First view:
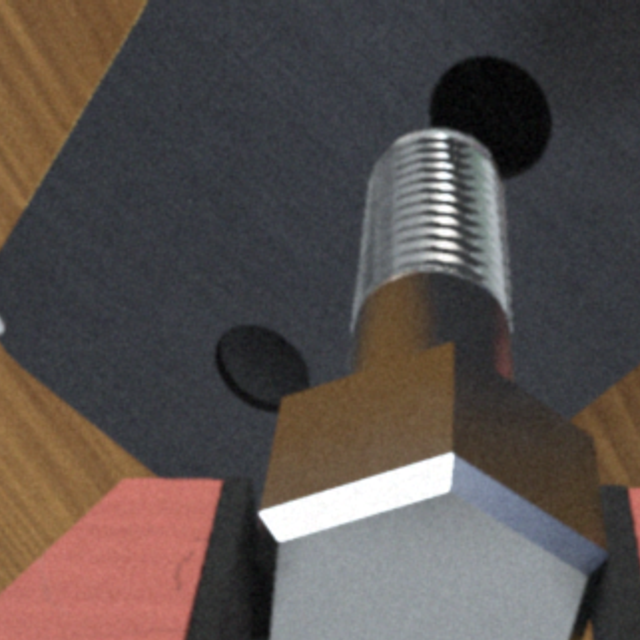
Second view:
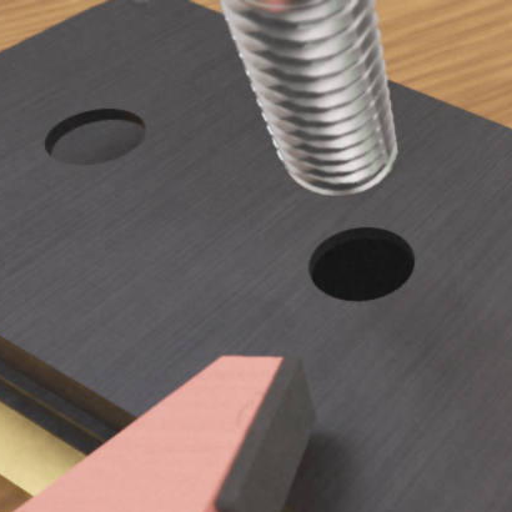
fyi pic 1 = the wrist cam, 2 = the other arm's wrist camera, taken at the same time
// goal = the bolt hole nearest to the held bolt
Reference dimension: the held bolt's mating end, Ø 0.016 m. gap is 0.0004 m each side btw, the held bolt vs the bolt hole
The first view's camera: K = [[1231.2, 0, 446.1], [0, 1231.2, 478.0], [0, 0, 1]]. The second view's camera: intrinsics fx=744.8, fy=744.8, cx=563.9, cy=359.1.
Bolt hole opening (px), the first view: [489, 119]
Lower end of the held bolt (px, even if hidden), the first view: [436, 188]
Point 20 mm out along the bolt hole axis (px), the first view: [442, 183]
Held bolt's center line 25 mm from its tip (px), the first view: [433, 296]
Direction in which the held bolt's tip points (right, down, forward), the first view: [0.01, -0.63, 0.78]
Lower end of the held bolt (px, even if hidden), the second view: [339, 151]
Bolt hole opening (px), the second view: [362, 262]
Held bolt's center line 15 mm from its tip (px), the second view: [319, 76]
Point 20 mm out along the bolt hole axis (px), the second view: [341, 162]
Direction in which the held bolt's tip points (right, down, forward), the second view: [-0.12, 0.34, 0.93]
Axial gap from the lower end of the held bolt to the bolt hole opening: 21.6 mm
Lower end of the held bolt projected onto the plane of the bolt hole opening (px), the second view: [362, 261]
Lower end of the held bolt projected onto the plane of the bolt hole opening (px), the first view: [488, 119]
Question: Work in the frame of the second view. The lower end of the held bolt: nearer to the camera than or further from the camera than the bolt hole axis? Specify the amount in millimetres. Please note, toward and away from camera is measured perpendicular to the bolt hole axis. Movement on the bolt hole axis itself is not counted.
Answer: 0.2 mm further
